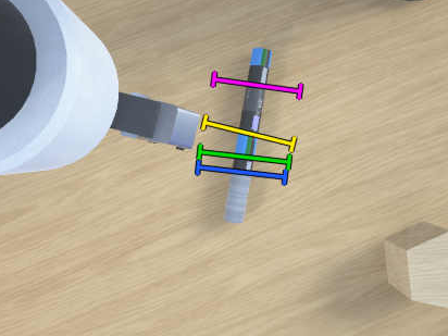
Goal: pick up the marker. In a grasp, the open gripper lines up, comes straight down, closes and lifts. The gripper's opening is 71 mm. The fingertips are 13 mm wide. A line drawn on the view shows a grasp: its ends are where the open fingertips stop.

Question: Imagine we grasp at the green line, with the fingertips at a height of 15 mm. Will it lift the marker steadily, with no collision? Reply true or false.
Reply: false
